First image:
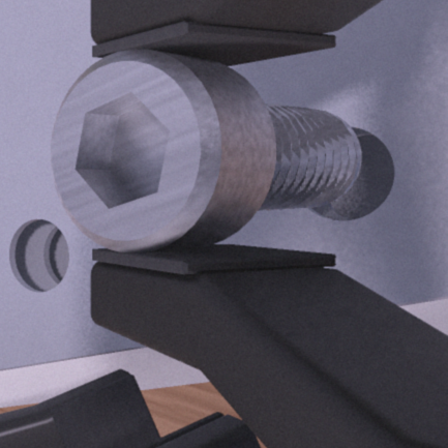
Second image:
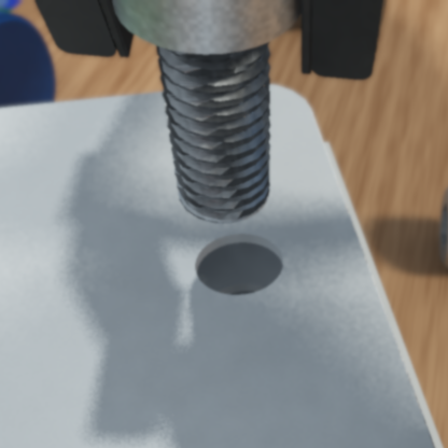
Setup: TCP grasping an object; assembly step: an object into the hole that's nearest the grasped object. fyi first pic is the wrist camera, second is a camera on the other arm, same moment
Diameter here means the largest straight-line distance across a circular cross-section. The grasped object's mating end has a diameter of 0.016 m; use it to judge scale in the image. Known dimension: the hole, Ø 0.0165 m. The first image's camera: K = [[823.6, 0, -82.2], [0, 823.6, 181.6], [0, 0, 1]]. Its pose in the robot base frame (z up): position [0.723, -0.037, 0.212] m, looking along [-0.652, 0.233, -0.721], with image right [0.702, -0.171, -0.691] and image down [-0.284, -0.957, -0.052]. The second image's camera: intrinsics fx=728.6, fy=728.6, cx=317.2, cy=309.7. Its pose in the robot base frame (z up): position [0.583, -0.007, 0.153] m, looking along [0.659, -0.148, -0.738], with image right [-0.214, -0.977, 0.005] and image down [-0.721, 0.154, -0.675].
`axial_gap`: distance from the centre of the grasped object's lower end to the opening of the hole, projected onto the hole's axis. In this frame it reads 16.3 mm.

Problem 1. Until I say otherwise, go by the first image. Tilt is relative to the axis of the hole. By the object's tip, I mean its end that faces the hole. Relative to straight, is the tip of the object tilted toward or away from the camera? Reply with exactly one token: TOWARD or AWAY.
TOWARD
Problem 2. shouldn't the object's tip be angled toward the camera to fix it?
no
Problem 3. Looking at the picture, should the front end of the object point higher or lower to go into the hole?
lower
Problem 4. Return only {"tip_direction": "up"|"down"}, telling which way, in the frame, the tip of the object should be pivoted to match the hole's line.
{"tip_direction": "down"}
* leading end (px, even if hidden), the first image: (312, 158)
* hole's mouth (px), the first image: (341, 173)
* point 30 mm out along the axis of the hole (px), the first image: (275, 161)
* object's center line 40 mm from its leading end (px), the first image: (166, 152)
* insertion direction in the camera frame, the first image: [0.69, 0.05, 0.72]
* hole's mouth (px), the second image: (239, 263)
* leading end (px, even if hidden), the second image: (224, 192)
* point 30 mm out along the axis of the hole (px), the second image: (225, 124)
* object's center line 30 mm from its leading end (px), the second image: (212, 36)
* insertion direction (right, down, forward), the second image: [-0.01, 0.68, 0.74]
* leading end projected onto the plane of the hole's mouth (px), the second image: (232, 260)
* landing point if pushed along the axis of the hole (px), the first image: (344, 165)
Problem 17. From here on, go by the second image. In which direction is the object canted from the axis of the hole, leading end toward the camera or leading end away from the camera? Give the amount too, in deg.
away, 7 degrees
